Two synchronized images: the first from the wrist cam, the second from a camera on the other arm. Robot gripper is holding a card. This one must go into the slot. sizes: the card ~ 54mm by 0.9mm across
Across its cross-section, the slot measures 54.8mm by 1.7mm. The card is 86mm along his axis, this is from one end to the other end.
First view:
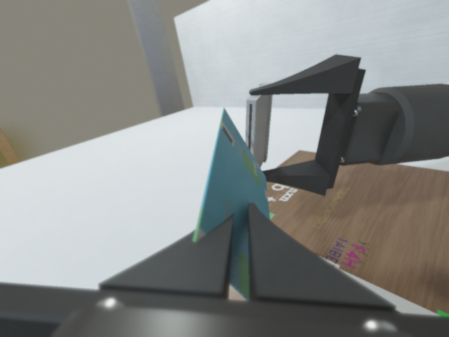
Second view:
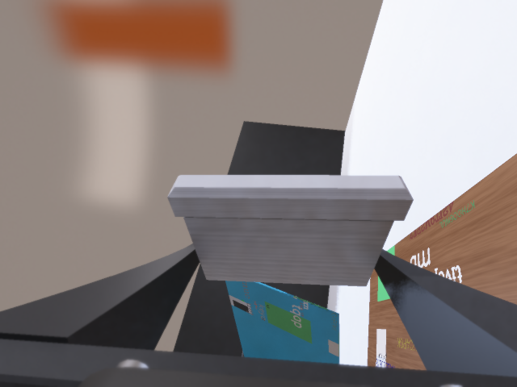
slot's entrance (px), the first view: [249, 146]
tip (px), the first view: [246, 145]
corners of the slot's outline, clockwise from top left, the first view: [249, 104], [252, 105], [249, 181], [247, 181]
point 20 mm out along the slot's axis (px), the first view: [239, 161]
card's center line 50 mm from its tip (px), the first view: [246, 207]
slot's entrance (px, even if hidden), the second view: [284, 276]
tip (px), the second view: [272, 287]
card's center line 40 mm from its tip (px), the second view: [282, 351]
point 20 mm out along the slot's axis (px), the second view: [283, 300]
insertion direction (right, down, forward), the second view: [-0.06, -0.75, -0.66]
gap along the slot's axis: 8.4 mm
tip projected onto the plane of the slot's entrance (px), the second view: [272, 276]
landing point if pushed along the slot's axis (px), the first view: [250, 140]

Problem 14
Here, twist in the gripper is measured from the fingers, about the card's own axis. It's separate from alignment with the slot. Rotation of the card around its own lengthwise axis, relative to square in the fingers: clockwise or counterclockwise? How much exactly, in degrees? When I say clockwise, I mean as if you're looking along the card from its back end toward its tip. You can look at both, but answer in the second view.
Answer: counterclockwise, 29°

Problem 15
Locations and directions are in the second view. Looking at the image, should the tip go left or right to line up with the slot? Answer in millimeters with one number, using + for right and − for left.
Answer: 4.5

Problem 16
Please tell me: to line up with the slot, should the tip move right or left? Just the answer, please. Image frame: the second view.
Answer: right

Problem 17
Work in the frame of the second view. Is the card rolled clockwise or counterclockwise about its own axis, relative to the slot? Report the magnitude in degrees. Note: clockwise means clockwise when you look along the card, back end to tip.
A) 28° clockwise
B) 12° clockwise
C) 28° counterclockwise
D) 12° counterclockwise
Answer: C

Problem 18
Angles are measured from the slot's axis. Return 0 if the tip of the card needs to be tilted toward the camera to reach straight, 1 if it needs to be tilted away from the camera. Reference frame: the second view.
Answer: 0

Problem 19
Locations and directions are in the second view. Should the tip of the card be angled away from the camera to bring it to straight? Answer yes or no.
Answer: no

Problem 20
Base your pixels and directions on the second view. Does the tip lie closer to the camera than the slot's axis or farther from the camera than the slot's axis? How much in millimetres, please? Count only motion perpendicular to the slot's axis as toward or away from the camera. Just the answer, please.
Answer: closer, 0.3 mm

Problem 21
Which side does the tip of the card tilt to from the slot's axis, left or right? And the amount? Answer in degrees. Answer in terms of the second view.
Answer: left, 5°

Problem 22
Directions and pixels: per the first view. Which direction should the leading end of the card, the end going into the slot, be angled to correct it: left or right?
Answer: right

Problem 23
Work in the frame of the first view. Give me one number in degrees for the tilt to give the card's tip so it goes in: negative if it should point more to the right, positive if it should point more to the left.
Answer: -16°
